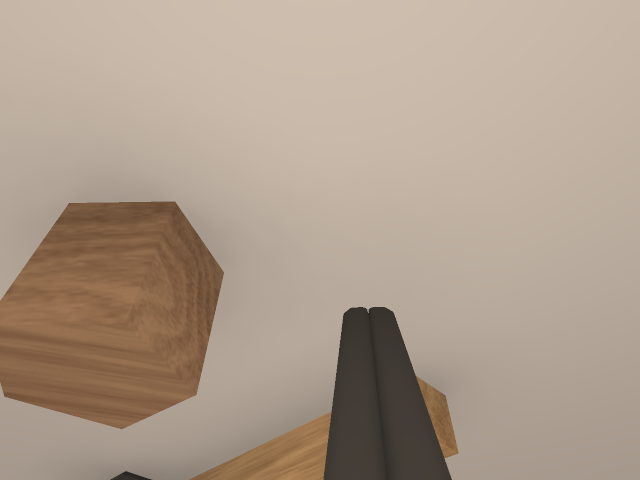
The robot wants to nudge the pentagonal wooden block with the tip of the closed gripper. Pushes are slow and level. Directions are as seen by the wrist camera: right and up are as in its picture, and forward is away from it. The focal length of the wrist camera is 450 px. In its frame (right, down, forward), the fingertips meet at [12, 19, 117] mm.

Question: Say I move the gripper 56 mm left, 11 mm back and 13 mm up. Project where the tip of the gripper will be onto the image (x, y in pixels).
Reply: [132, 267]

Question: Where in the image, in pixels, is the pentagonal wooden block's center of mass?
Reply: [119, 309]

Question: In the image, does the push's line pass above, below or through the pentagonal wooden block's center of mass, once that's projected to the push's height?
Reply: Above it

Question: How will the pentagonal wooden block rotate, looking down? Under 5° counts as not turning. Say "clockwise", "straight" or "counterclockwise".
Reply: counterclockwise
